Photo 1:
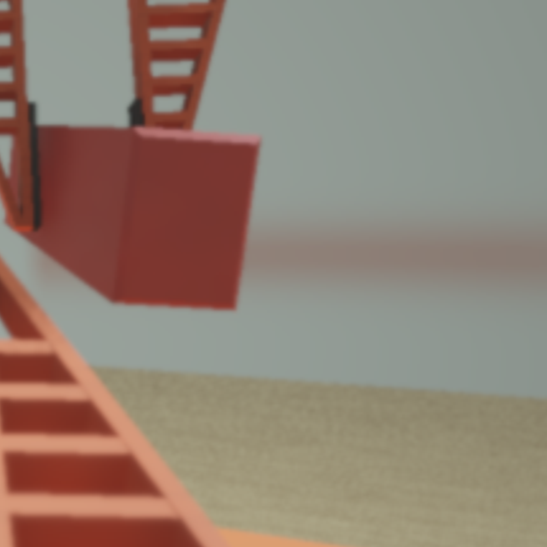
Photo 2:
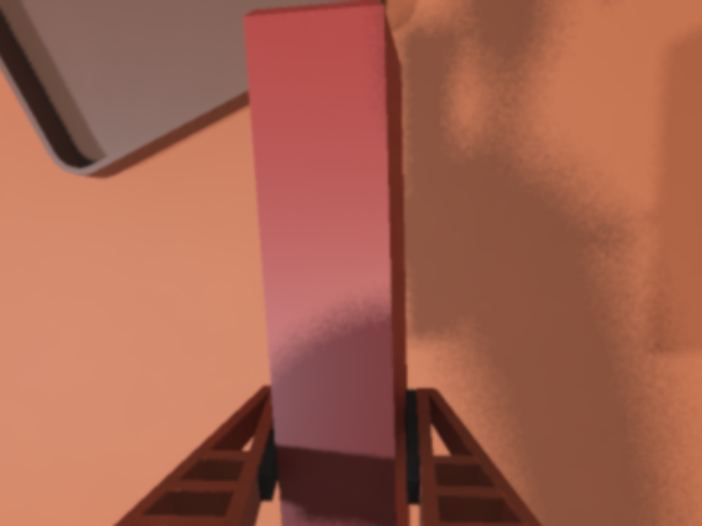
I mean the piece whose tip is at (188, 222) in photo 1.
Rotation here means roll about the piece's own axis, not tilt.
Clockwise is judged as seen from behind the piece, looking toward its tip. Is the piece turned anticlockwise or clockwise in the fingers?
Anticlockwise
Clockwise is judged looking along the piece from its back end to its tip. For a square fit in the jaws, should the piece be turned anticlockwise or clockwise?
Clockwise
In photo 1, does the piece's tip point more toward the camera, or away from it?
Toward
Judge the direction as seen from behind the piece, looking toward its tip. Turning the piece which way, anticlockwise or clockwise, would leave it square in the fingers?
Clockwise
